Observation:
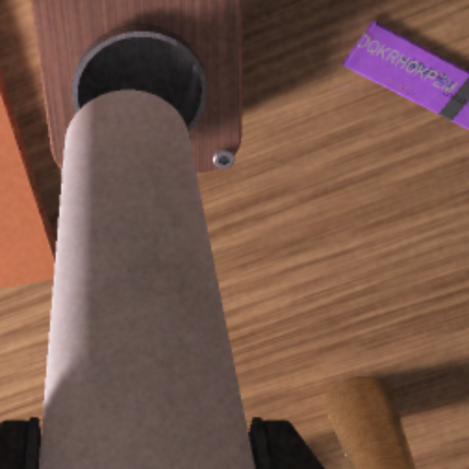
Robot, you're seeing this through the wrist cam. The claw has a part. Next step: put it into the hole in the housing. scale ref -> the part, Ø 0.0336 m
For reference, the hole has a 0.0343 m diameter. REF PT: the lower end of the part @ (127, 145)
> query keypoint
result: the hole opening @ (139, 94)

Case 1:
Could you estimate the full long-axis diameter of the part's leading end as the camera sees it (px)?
124
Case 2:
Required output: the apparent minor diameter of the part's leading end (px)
106
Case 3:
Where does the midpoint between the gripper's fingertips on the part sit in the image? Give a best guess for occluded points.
(144, 435)
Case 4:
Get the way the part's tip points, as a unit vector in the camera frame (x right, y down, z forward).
[0.00, -0.48, 0.88]
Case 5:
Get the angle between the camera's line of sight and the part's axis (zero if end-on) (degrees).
30
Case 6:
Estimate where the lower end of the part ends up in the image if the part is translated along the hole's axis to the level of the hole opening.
(126, 127)
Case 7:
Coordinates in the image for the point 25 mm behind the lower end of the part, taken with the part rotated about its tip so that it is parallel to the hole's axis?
(130, 197)
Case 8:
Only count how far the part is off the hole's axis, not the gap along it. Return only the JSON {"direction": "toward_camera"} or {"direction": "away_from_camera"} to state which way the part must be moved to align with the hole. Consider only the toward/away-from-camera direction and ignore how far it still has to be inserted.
{"direction": "toward_camera"}
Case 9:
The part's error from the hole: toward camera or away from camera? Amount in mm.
Away from camera, 10.0 mm.
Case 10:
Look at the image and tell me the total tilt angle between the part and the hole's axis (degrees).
0
